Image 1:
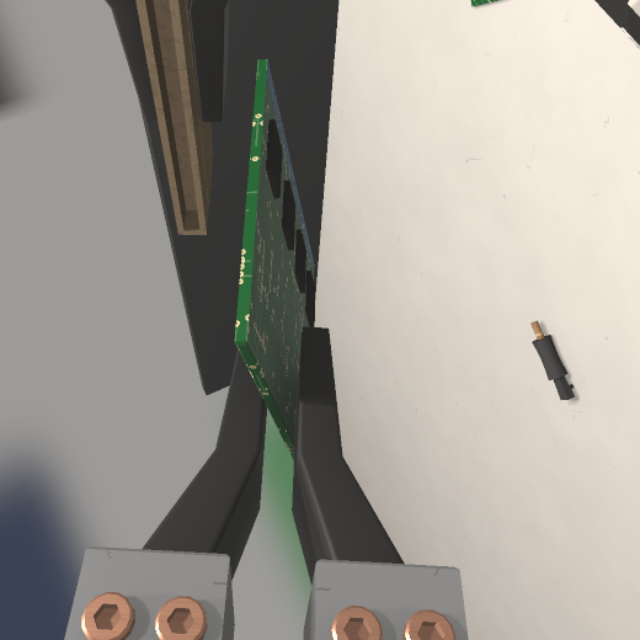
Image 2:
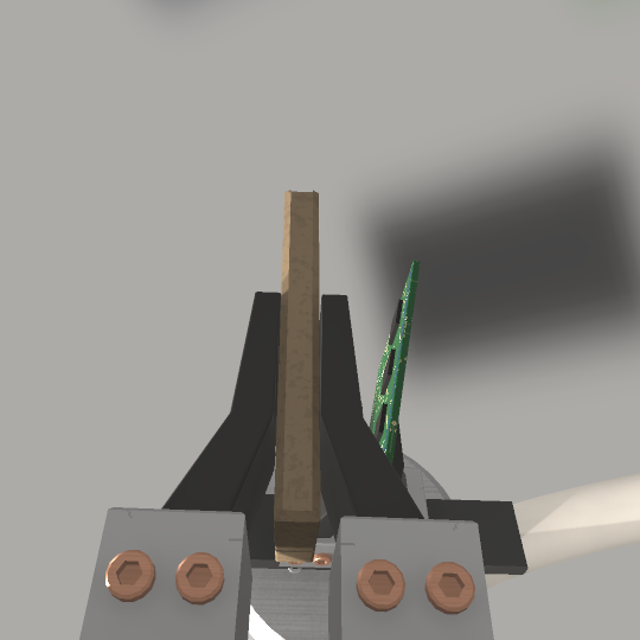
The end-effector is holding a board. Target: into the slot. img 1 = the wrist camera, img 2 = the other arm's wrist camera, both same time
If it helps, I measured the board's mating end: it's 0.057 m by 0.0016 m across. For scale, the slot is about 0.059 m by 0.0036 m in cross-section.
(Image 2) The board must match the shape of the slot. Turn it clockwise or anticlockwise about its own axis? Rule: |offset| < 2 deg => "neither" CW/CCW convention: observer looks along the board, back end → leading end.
clockwise

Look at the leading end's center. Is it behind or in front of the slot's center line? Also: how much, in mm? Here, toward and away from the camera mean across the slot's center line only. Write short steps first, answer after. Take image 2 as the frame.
Image 2: leading end at [402, 366], slot at [297, 397]
Image 1: leading end at [291, 179], slot at [177, 132]
Let g be the gap along the axis, d the offset away from image 2's camera, and s the offset to the right in image 2
s ≈ 19.5 mm
In image 2 it looks -7.1 mm out along the axis: 0.44 g - 0.88 d + 0.16 s = -7.1
In image 1 it looks 5.2 mm out along the axis: 0.7 g + 0.66 d - 0.28 s = 5.2
Solving: g = 2.9 mm, d = 13.1 mm
Final answer: 13.1 mm behind

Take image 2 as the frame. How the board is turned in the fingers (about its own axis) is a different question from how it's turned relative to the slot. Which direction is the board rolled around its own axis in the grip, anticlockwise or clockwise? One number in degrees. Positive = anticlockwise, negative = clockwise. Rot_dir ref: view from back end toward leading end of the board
11

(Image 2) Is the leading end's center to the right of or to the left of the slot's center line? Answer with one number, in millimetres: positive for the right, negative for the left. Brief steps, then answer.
Leading end at [402, 366], slot at [297, 397]
Gap along the axis ≈ 2.9 mm
Pushed straight in, it lands at [404, 359]
Its miss has a component of 98.3 px to the right
Scale that way ≈ 5.04 px/mm
Offset = 98.3 / 5.04 = 19.5 mm
Final answer: 19.5

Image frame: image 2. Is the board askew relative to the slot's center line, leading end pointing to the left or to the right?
right

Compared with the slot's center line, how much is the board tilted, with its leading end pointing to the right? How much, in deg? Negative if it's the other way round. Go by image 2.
2

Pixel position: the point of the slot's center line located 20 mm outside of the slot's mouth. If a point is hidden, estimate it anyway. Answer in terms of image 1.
[166, 216]

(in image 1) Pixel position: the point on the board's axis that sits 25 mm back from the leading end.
[286, 286]

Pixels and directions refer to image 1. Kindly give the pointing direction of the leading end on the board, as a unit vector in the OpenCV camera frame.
[0.03, -0.88, 0.48]

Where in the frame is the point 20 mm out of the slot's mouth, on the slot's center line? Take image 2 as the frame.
[295, 436]

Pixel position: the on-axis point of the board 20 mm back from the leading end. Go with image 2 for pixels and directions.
[386, 407]

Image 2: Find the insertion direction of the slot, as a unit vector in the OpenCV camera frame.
[0.02, -0.54, -0.84]

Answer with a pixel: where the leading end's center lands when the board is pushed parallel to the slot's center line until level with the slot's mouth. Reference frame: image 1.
[291, 168]

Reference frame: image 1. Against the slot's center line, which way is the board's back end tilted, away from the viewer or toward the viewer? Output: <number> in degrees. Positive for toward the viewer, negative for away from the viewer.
-1
